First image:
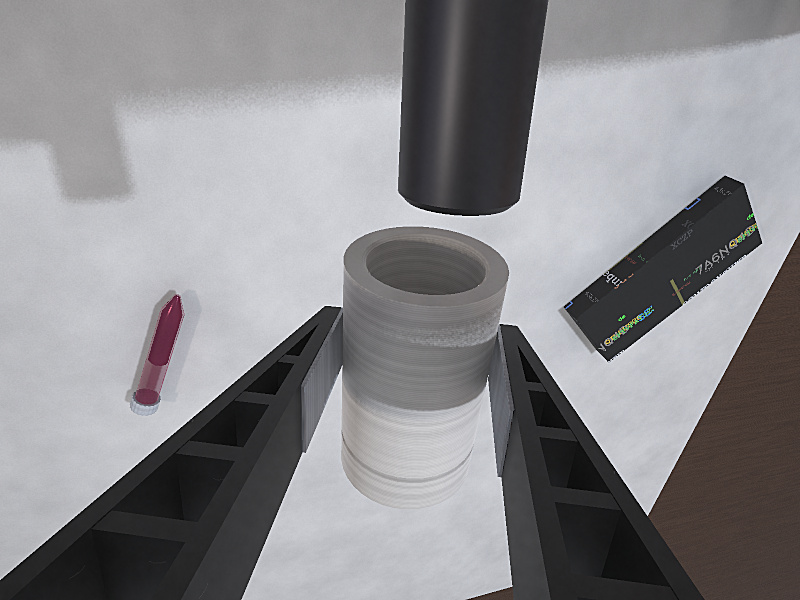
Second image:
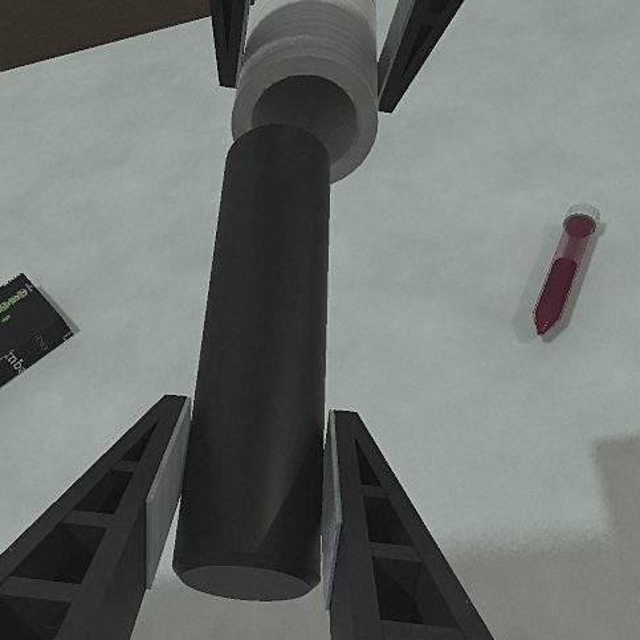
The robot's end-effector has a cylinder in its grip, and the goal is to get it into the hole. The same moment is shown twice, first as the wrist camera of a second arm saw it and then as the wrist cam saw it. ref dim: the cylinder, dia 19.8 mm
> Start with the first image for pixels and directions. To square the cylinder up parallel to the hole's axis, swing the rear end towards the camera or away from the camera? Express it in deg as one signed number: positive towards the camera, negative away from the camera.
6
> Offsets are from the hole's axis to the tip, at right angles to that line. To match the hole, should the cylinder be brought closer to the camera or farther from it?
Closer
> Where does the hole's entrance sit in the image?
[426, 261]
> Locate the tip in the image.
[457, 200]
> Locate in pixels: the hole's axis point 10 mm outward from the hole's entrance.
[432, 207]
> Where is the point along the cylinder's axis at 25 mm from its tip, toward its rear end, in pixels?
[473, 29]
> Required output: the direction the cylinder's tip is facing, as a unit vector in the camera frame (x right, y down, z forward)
[-0.04, 0.90, 0.43]
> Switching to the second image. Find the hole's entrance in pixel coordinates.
[303, 128]
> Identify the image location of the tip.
[278, 163]
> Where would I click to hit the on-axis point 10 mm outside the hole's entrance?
[300, 158]
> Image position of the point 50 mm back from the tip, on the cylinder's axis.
[260, 390]
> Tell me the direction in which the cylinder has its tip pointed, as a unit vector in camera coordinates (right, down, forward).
[0.10, -0.87, 0.49]
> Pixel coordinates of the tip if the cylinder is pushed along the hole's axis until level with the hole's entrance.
[282, 129]
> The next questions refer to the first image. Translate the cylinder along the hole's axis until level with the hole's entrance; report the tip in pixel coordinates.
[449, 261]
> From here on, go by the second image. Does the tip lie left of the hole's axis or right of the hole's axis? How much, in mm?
Left, 4 mm
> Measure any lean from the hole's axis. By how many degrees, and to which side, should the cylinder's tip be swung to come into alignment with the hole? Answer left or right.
2 degrees, right
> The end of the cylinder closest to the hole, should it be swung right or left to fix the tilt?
It should be swung right.
